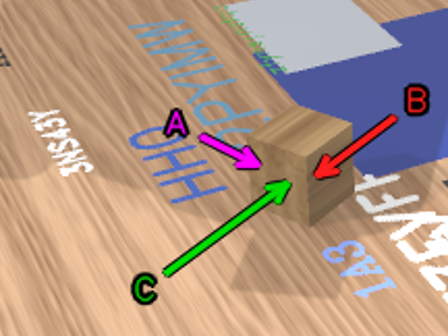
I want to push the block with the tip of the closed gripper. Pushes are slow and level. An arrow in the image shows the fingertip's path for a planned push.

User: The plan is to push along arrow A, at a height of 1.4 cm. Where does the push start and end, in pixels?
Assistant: From (202, 137) to (256, 164)

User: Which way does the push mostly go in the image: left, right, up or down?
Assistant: right

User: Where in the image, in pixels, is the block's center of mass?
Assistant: (301, 164)

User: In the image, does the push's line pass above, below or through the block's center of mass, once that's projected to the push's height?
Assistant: Below it

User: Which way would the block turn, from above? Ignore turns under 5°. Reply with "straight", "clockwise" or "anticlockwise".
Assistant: anticlockwise
